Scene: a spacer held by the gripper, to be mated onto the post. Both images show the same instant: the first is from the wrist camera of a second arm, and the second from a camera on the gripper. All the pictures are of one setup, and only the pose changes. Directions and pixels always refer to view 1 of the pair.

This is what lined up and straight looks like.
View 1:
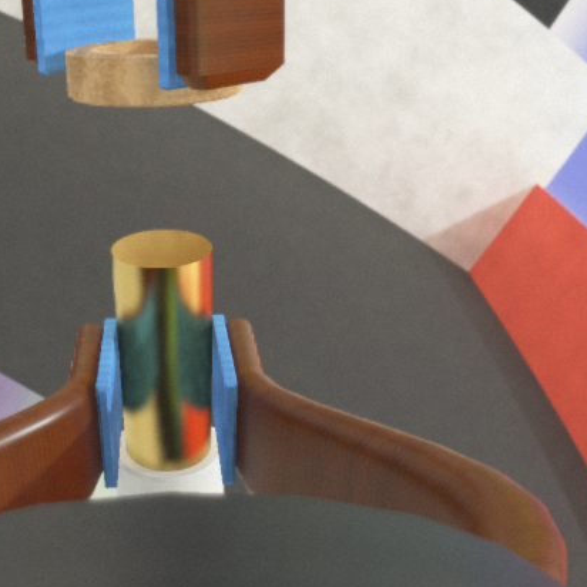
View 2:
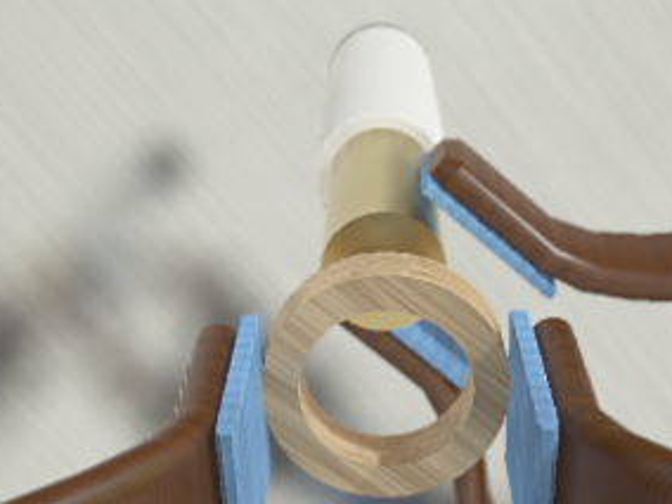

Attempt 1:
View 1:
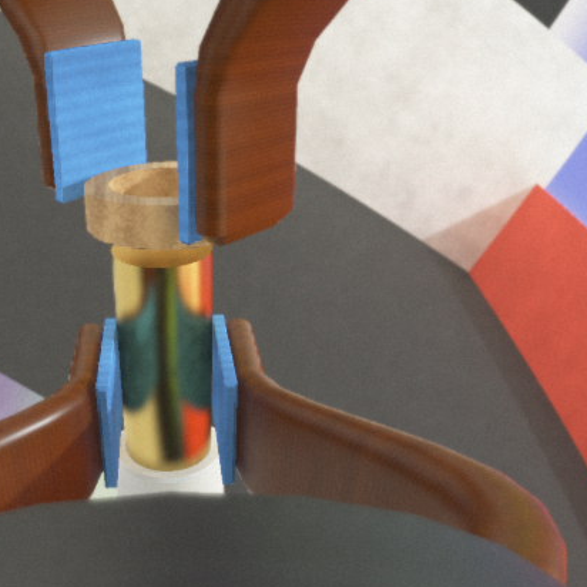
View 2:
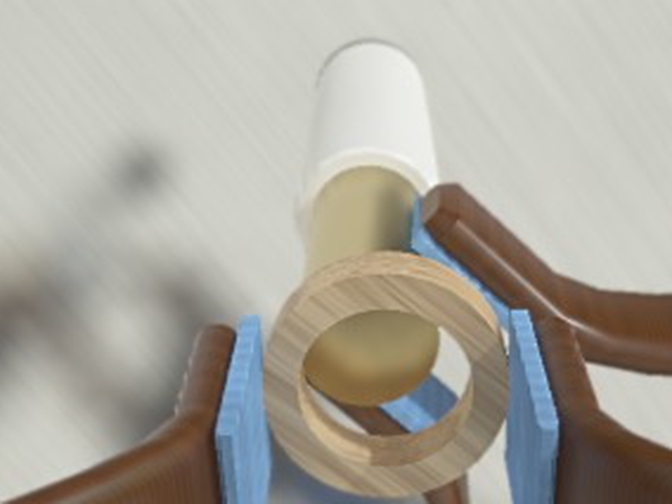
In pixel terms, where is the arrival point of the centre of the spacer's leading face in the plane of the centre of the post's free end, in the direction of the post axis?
x=170, y=251
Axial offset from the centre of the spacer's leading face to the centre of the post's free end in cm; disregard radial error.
0.44 cm

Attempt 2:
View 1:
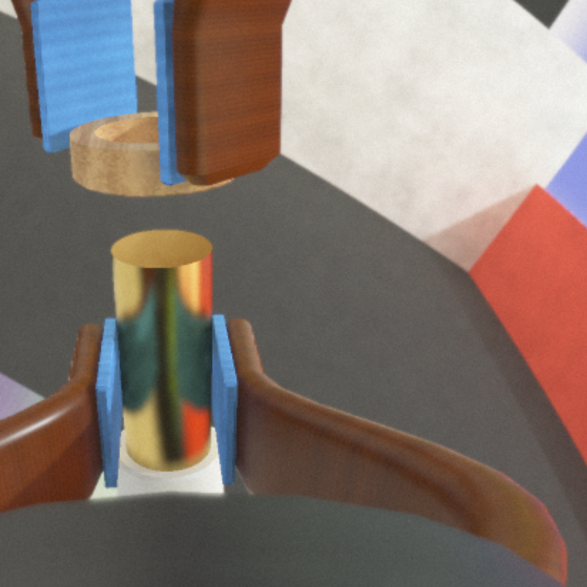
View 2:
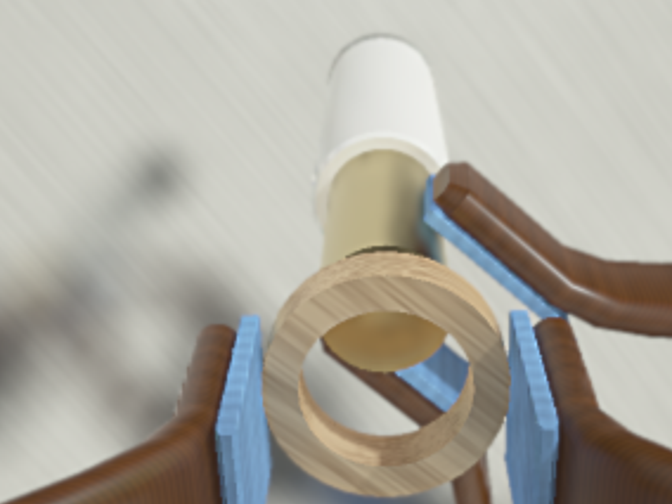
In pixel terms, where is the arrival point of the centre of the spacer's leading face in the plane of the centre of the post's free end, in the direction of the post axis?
x=159, y=248
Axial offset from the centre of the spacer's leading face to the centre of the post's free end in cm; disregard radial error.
1.16 cm

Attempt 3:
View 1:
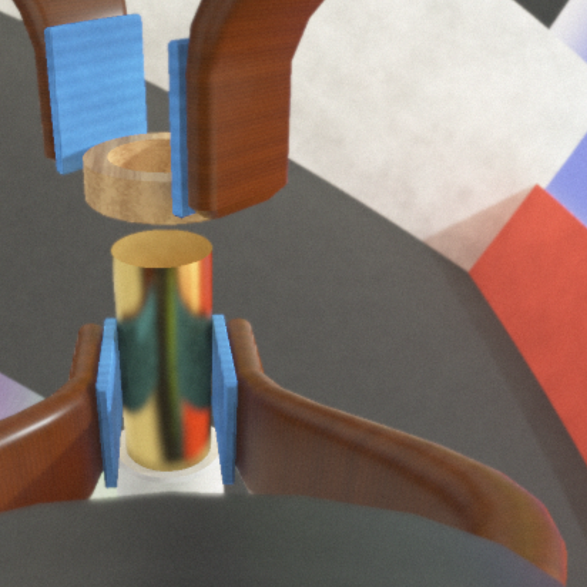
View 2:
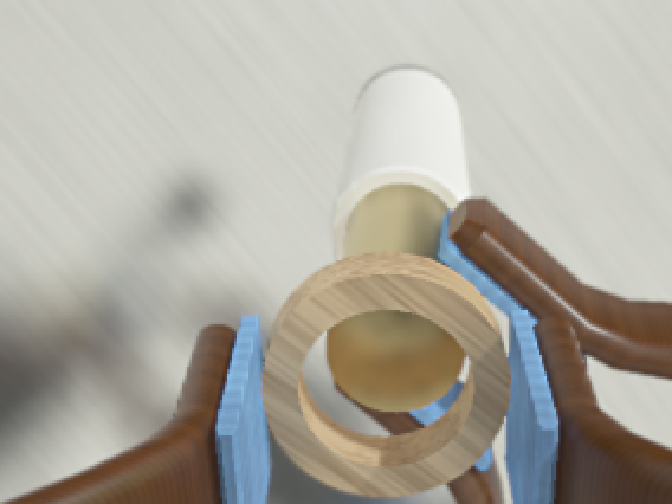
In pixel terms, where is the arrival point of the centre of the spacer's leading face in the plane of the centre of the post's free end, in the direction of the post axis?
x=168, y=242
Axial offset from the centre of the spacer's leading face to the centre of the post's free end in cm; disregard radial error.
0.74 cm

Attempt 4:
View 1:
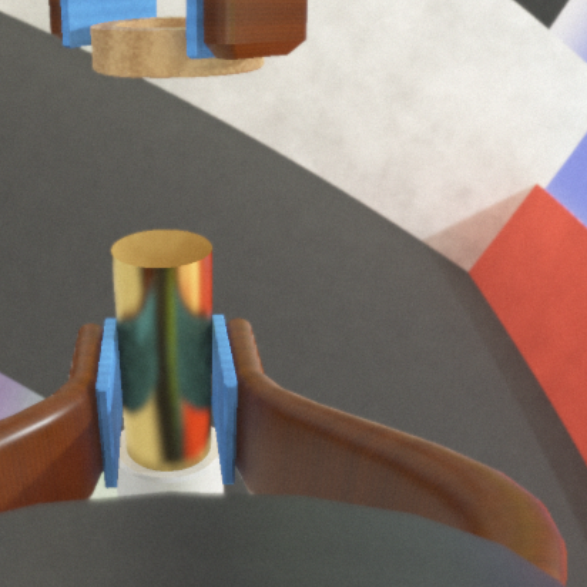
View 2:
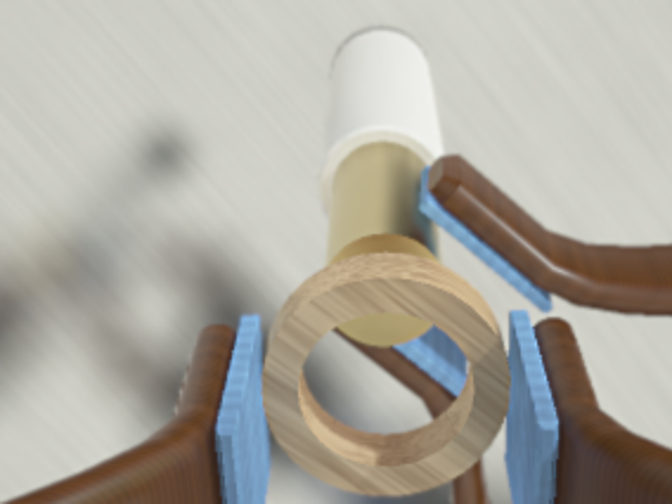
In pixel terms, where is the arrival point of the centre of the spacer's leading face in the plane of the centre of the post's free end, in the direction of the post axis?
x=183, y=239
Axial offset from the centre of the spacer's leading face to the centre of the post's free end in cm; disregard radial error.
2.58 cm
